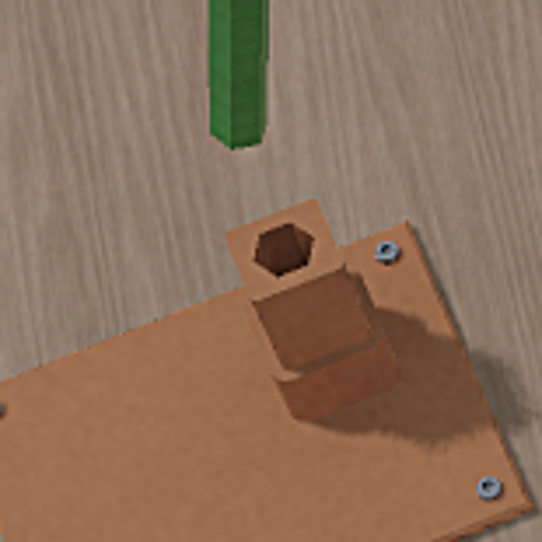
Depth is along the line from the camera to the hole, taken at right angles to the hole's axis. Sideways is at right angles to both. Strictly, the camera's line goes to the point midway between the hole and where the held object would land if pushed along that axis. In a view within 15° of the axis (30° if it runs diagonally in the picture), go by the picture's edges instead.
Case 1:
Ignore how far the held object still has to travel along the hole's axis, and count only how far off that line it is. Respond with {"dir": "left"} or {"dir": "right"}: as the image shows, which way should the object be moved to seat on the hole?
{"dir": "left"}

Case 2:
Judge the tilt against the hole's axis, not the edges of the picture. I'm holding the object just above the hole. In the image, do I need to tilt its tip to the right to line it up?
Yes

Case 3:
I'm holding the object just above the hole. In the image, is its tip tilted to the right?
No

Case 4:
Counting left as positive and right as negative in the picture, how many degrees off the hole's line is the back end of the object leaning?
-15°

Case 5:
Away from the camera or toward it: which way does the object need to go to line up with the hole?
away

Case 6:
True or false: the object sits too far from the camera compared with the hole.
False
